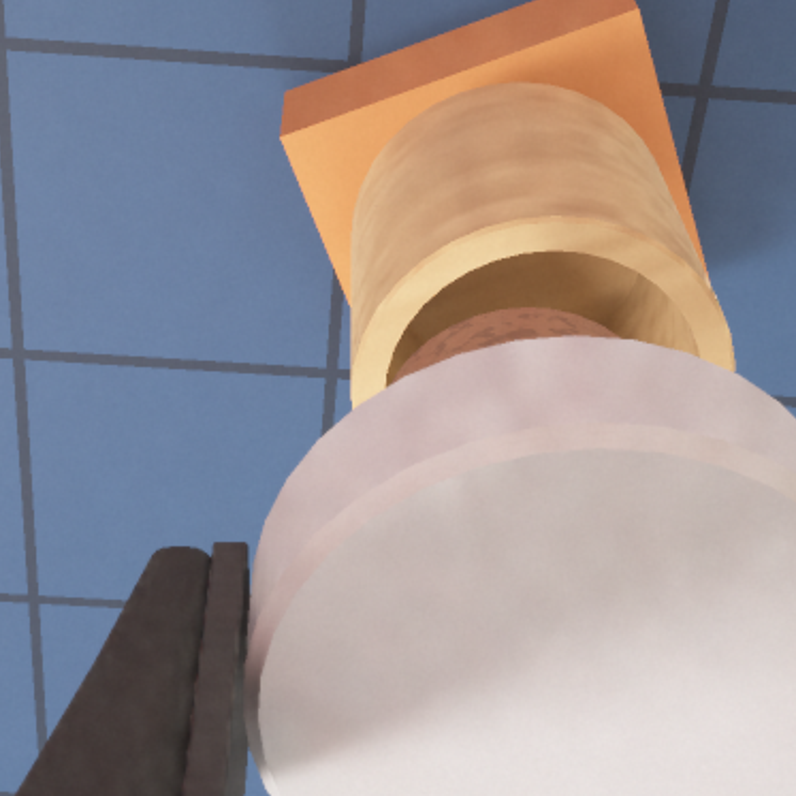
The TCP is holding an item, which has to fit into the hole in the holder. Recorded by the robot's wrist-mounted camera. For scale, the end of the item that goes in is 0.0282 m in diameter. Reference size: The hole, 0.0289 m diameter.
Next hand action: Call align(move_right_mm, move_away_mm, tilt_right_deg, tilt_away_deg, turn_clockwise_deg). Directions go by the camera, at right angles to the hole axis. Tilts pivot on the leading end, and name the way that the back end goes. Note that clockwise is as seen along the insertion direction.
align(2.6, 8.6, -1, 1, 0)

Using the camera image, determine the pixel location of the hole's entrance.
[542, 395]

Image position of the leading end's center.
[518, 436]

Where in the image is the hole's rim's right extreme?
[700, 364]

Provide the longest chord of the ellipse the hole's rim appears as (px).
318 px

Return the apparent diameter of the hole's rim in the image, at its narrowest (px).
268 px

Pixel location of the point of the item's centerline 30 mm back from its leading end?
[568, 692]

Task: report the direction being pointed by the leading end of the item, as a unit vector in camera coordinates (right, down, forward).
[0.00, -0.54, 0.84]

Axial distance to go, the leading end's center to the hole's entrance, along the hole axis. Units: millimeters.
19.3 mm

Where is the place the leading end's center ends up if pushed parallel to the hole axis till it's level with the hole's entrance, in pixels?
[498, 319]

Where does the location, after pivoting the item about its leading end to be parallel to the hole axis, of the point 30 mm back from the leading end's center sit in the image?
[565, 700]
